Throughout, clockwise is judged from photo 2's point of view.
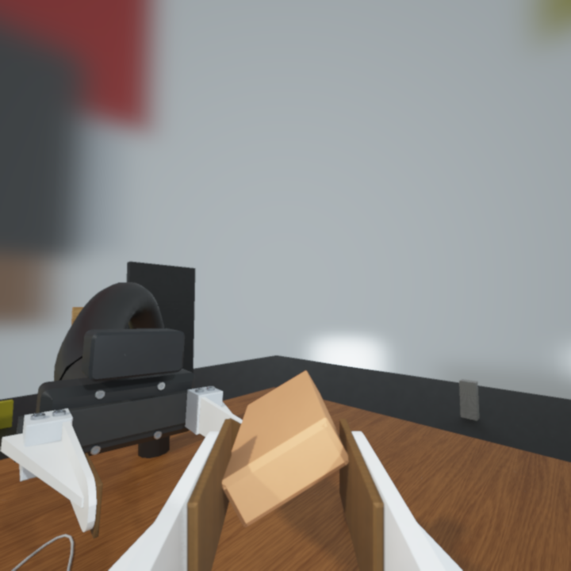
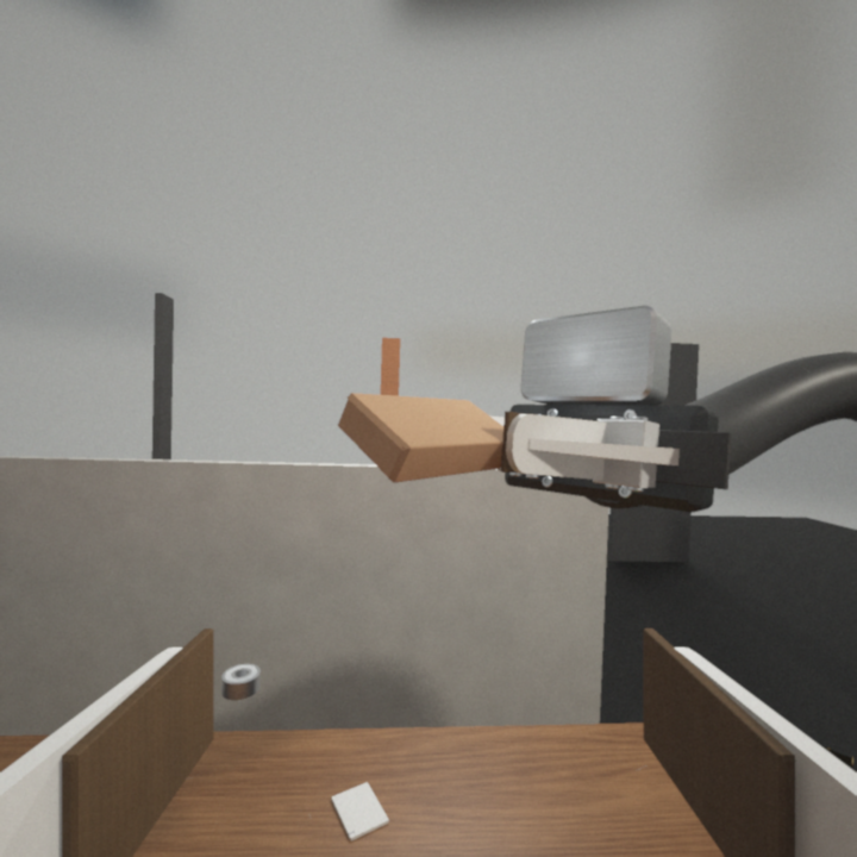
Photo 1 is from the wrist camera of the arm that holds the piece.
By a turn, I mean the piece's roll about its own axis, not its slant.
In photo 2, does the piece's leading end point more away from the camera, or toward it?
toward

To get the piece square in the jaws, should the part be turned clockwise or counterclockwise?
counterclockwise
